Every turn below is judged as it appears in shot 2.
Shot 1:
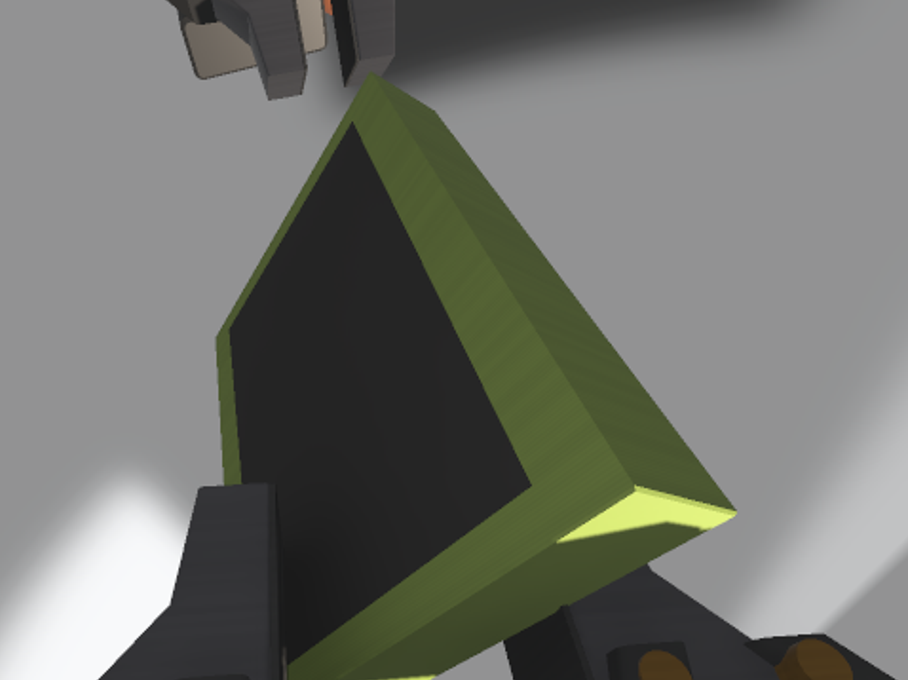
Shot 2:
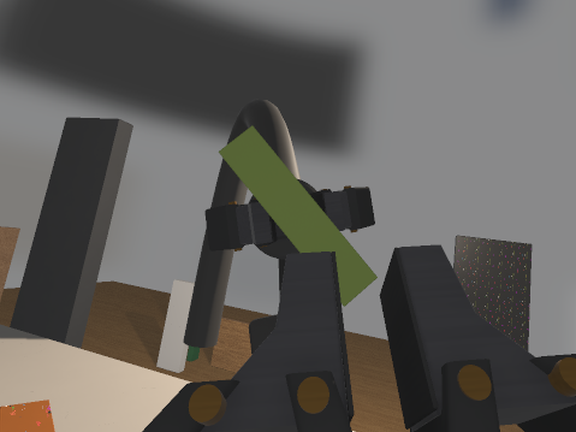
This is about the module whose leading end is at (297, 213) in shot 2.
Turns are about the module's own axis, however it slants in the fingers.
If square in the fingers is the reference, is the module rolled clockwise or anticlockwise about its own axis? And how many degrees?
31° anticlockwise
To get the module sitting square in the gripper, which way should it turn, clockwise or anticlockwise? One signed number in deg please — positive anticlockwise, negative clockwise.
-31
